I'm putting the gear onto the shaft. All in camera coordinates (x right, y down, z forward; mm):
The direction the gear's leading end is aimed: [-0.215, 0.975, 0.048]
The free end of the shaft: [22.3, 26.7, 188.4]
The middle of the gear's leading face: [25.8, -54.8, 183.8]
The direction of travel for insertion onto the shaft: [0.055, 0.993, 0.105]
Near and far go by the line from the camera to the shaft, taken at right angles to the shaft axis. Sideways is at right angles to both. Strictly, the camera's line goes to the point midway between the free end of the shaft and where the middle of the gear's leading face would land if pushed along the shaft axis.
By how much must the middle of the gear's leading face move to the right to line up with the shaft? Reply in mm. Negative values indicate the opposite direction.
-7.4
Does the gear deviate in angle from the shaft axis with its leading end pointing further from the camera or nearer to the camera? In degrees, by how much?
Nearer, 5 deg
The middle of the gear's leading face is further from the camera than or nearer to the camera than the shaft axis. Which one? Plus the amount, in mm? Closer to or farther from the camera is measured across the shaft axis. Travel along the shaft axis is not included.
Further, 5.0 mm
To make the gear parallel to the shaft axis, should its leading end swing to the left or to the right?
Right
